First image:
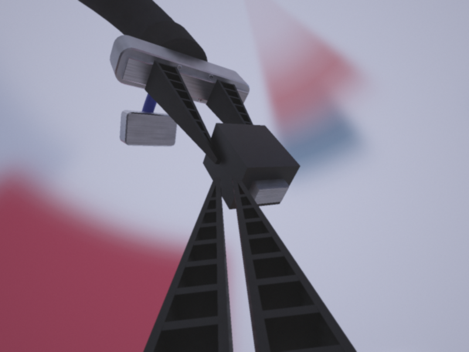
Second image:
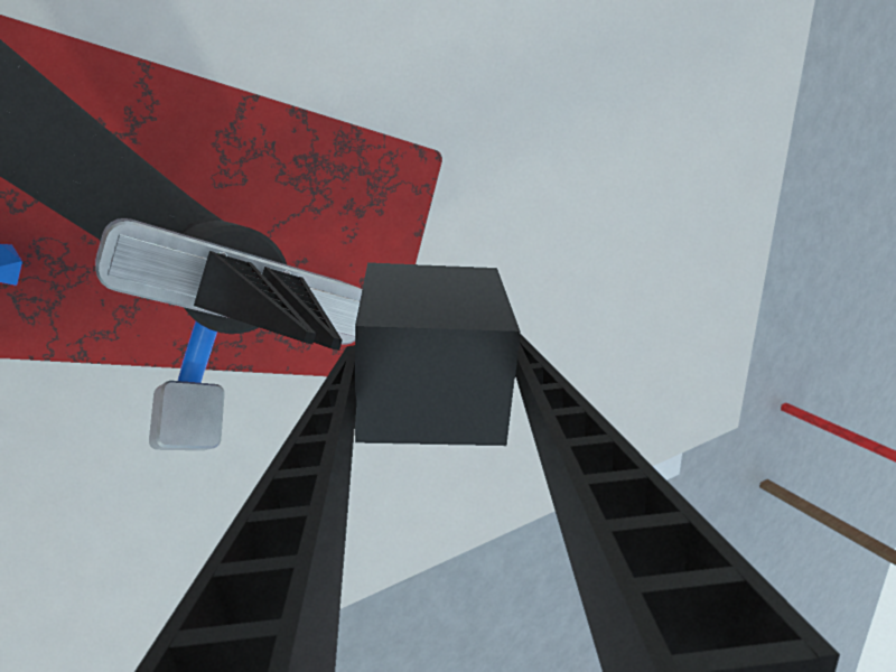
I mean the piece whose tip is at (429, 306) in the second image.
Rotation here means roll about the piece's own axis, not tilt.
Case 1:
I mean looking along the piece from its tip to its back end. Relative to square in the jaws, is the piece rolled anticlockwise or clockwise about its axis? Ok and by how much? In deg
Anticlockwise, 8°
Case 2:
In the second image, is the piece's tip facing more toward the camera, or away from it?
Away
